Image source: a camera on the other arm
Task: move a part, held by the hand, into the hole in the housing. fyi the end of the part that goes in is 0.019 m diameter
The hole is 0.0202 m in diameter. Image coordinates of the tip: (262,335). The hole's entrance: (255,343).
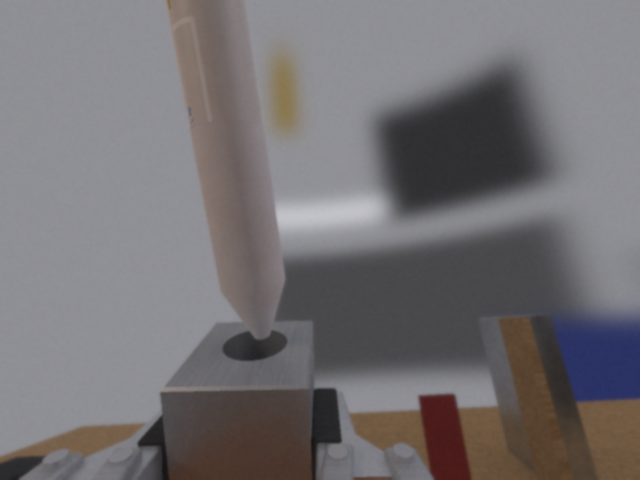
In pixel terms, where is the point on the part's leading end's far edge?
(261,331)
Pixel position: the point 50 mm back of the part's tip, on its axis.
(235,171)
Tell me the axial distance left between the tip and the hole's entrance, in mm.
3.6 mm
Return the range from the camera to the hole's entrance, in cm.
10.1 cm
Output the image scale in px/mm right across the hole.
3.2
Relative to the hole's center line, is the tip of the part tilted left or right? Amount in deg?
right, 6°
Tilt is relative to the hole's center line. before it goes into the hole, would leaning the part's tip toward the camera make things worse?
no
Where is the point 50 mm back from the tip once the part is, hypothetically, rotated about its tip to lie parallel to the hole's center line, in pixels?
(253,170)
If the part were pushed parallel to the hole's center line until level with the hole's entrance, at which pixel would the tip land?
(262,346)
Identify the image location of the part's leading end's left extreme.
(254,337)
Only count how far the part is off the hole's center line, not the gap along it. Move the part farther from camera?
Yes
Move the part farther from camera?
Yes
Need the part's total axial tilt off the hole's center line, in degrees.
6°
